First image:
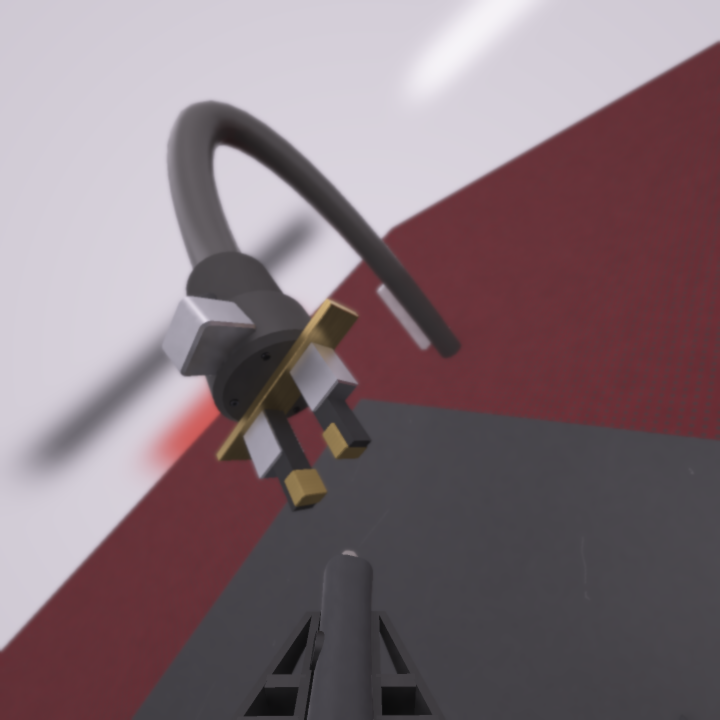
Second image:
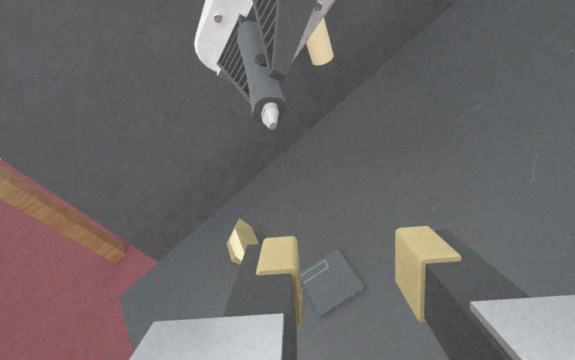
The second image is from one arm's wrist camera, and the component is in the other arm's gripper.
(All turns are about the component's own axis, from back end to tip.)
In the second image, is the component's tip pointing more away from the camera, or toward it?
Toward
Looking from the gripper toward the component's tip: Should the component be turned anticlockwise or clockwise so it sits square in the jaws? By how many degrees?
Anticlockwise, 15.5°
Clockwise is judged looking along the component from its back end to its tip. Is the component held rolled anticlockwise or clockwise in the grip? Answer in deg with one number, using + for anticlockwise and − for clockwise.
-15.5
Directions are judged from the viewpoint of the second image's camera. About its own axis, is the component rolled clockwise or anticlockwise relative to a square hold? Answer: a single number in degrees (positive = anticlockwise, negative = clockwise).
+15.5
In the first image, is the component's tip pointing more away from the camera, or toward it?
Away
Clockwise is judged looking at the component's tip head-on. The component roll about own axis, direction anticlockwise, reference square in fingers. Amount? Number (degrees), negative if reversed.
+15.5
